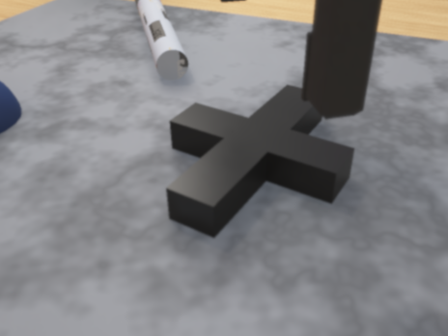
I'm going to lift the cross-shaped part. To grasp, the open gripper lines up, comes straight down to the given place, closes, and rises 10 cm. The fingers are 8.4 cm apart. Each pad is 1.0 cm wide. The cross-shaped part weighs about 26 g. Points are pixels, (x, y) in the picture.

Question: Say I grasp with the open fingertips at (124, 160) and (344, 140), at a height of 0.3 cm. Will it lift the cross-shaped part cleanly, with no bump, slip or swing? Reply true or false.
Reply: true
